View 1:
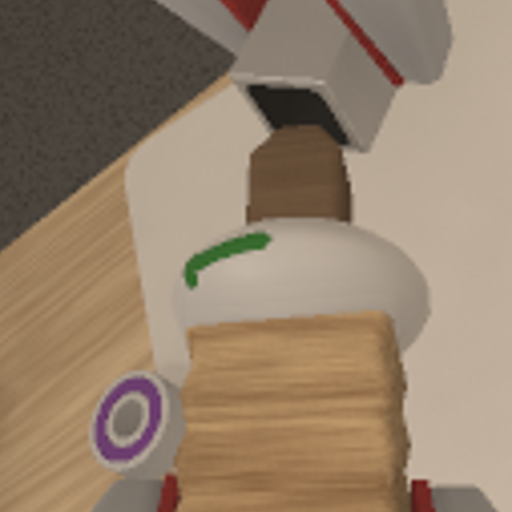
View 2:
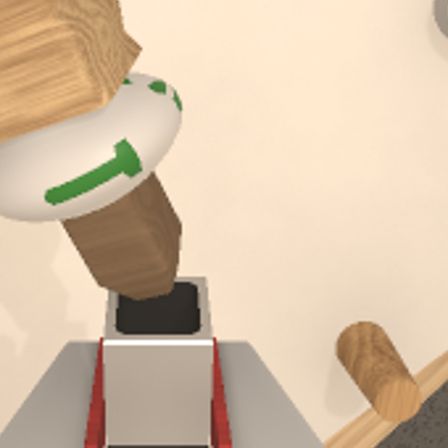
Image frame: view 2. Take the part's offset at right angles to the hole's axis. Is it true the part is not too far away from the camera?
No
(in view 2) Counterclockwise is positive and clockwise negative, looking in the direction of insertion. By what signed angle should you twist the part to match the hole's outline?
+13°
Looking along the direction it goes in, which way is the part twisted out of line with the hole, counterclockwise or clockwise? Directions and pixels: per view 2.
It's twisted 13° clockwise out of line.
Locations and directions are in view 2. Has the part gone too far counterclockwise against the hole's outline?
No
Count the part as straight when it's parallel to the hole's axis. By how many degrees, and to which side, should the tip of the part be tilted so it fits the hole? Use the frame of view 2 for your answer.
25° to the left
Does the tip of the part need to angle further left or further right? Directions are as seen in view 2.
Further left
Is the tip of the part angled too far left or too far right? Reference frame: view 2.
Too far right
